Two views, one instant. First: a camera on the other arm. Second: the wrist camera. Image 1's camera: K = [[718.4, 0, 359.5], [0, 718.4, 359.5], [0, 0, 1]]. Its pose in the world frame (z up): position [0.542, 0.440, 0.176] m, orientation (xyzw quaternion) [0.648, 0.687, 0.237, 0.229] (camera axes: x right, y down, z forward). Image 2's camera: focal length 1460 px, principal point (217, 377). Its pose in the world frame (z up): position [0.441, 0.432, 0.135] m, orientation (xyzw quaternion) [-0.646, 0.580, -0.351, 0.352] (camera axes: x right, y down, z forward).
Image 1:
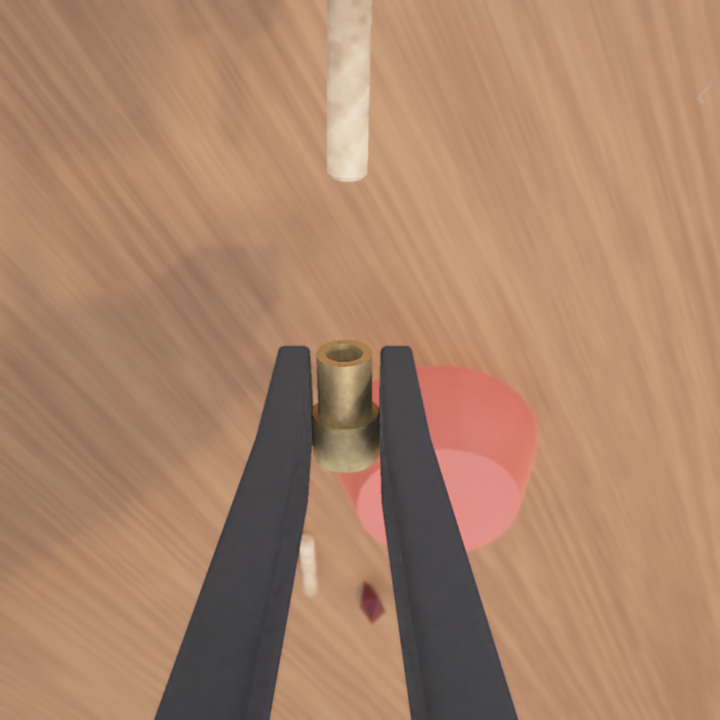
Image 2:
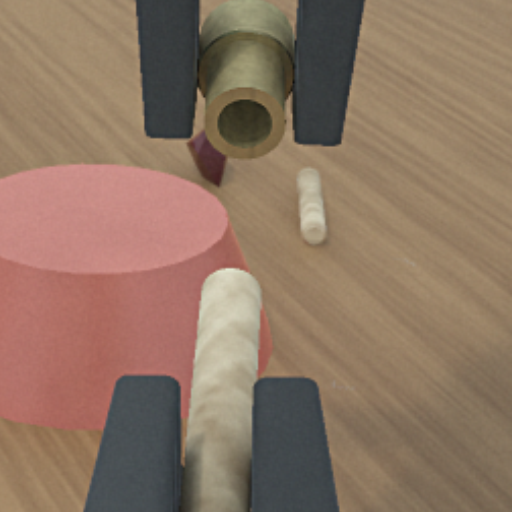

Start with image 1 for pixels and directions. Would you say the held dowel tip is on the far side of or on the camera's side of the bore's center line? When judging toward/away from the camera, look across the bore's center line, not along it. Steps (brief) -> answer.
Image 1: tip at (347, 177), bore at (344, 352)
Image 2: tip at (231, 288), bore at (244, 124)
Let g be the gap along the axis, d the offset away from image 1's camera, and s the offset to the right in image 1
s ≈ 1.1 mm
In image 1 it looks 30.7 mm out along the axis: 0.88 g + 0.48 d = 30.7
In image 2 it looks 19.1 mm out along the axis: 0.5 g + 0.87 d = 19.1
Solving: g = 33.4 mm, d = 2.8 mm
=> Far side

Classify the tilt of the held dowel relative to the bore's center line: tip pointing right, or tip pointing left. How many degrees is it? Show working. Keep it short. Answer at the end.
Tip at (347, 177)
20 mm back along its center line: (348, 54)
If it were straight, that would be at (345, 54)
The difference has a component of 3.5 px right
At about 6.18 px/mm, that's 3.5 / 6.18 = 0.6 mm
Its back end leans asin(0.6 / 20) = 2° that way, so its tip points left
=> 2 degrees left

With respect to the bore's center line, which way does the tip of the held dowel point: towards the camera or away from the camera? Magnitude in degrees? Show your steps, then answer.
Tip at (347, 177)
20 mm back along its center line: (348, 54)
If it were straight, that would be at (345, 54)
The difference has a component of 0.0 px away from the camera
At about 0.7 px/mm, that's 0.0 / 0.7 = 0.0 mm
Its back end leans asin(0.0 / 20) = 0° that way
=> 0 degrees
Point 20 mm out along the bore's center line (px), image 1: (342, 255)
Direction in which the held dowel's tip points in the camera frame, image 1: [-0.02, 0.87, 0.48]
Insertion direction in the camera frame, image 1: [0.01, 0.87, 0.49]
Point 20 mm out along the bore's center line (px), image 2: (243, 205)
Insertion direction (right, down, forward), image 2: [0.03, -0.64, 0.77]
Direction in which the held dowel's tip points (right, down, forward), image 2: [0.05, -0.64, 0.77]
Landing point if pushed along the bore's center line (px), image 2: (236, 142)
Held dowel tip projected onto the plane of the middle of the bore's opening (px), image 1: (349, 345)

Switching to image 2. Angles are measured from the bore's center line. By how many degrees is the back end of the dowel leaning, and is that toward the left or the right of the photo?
2°, toward the left.
